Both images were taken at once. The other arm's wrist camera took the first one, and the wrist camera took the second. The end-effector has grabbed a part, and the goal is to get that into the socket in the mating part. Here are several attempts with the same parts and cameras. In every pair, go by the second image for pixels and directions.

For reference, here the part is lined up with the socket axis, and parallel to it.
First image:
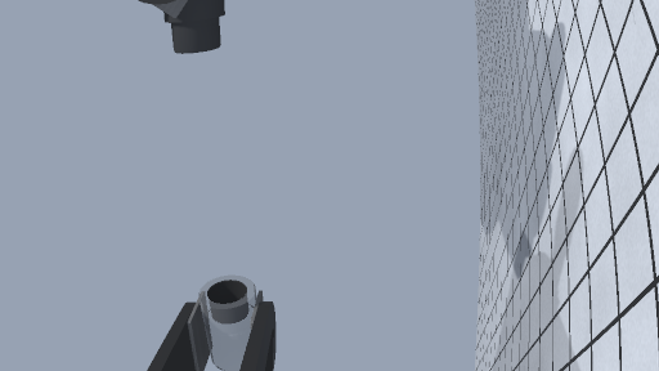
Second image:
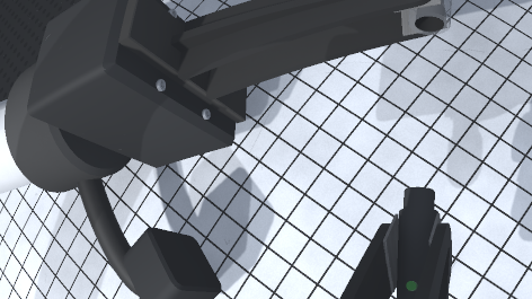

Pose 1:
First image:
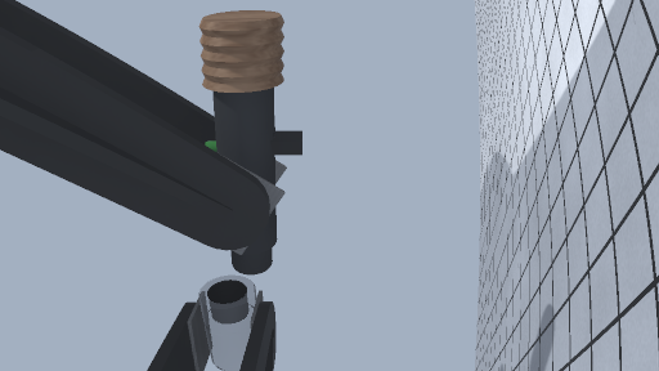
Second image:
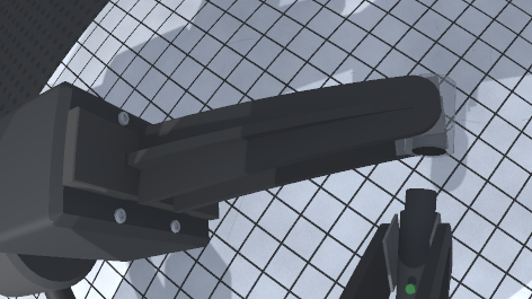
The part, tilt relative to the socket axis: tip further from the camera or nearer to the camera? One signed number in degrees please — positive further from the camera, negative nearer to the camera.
-3
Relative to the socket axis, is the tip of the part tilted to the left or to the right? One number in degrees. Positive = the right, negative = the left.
2
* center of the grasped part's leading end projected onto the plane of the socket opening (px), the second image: (422, 158)

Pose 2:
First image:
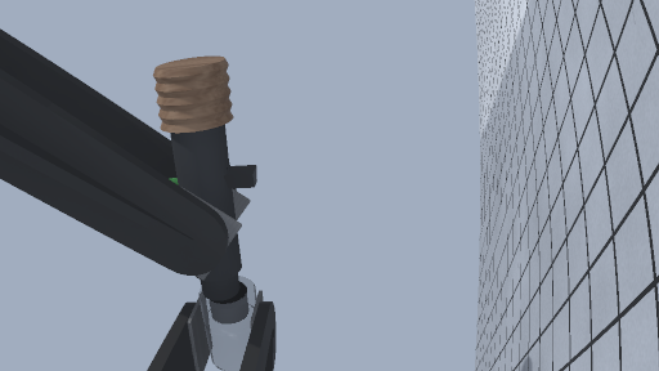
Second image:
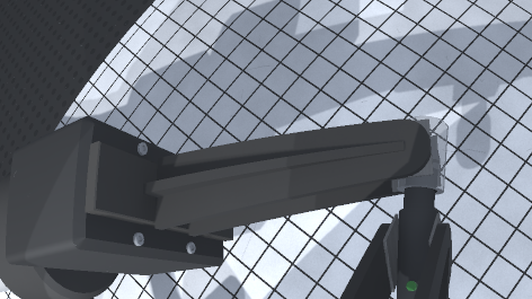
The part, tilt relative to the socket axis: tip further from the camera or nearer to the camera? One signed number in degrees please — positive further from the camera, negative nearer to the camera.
1
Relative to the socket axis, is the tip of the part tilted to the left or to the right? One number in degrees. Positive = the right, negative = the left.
-2
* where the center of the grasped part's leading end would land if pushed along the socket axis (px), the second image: (419, 189)

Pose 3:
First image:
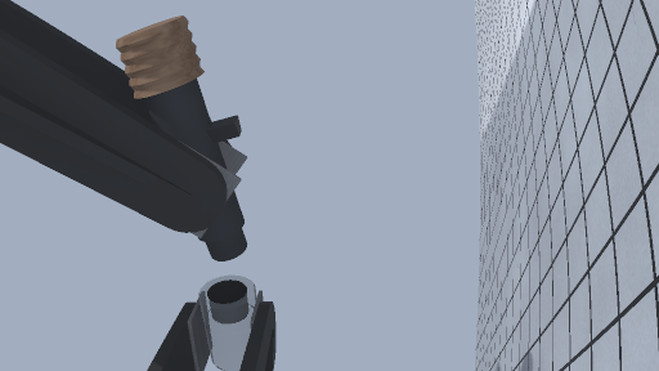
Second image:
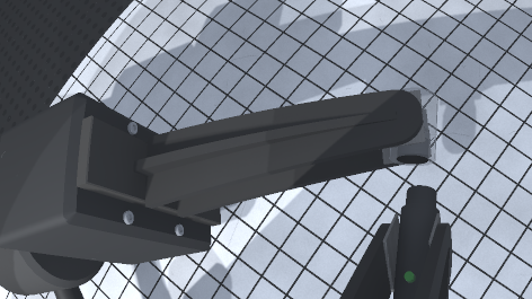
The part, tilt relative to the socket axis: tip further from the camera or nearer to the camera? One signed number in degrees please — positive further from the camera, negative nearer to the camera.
11
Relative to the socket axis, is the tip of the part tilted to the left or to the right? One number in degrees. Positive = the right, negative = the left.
3
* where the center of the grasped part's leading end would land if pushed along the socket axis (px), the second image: (423, 160)
